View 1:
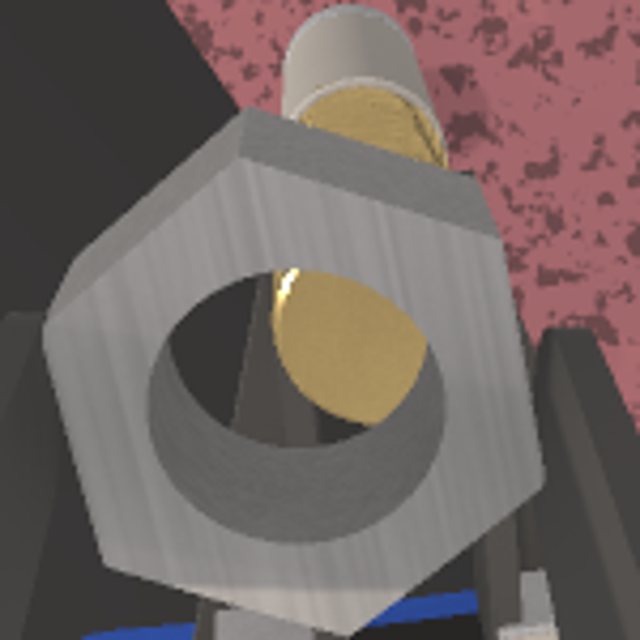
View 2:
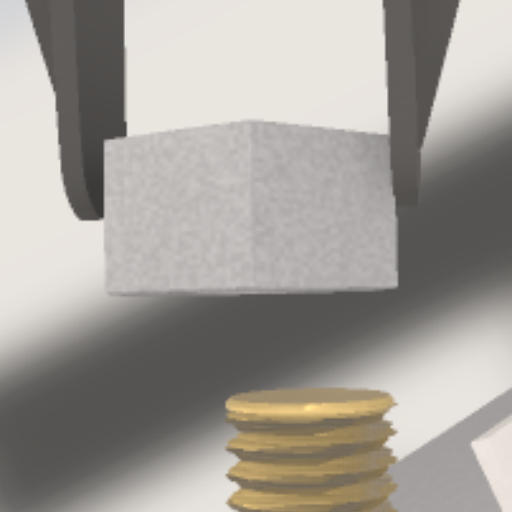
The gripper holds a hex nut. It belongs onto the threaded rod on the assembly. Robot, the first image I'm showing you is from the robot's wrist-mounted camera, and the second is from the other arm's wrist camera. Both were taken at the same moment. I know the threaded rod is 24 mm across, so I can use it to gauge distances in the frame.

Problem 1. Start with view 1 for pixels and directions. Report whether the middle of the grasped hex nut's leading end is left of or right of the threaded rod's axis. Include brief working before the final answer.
Leading end at (298, 329), threaded rod at (384, 326)
Gap along the axis ≈ 14.3 mm
Pushed straight on, it lands at (299, 282)
Its miss has a component of 82.4 px left
Scale that way ≈ 9.64 px/mm
Offset = 82.4 / 9.64 = 8.5 mm
Answer: left
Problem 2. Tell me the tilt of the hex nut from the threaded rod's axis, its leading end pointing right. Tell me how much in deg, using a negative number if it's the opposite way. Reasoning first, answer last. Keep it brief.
Leading end at (298, 329)
20 mm back along its center line: (296, 410)
If it were straight, that would be at (296, 410)
The difference has a component of 0.1 px left
At about 12.09 px/mm, that's 0.1 / 12.09 = 0.0 mm
Its back end leans asin(0.0 / 20) = 0° that way
Answer: 0
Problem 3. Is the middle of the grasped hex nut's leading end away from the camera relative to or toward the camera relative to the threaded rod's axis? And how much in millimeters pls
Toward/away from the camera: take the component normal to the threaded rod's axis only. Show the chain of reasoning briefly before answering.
View 1: leading end at (298, 329), threaded rod at (384, 326)
View 2: leading end at (250, 292), threaded rod at (310, 395)
Let g be the gap along the axis, d the offset away from view 1's camera, and s the offset to the right in view 1
s ≈ -8.5 mm
In view 1 it looks -0.8 mm out along the axis: 0.34 g + 0.94 d + 0.07 s = -0.8
In view 2 it looks 14.8 mm out along the axis: 1.0 g - 0.1 d - 0.01 s = 14.8
Solving: g = 14.2 mm, d = -5.3 mm
Answer: toward, 5.3 mm
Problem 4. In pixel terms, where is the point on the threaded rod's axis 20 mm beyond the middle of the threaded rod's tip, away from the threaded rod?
(393, 399)
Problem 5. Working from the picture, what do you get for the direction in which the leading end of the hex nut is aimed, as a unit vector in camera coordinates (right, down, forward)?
[0.01, -0.16, 0.99]
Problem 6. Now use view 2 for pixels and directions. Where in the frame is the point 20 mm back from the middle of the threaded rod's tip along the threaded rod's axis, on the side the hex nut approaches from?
(307, 248)
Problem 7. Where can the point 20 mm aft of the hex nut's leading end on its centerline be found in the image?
(248, 153)
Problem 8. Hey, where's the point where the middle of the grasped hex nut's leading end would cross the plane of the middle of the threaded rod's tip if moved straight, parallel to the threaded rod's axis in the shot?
(252, 392)
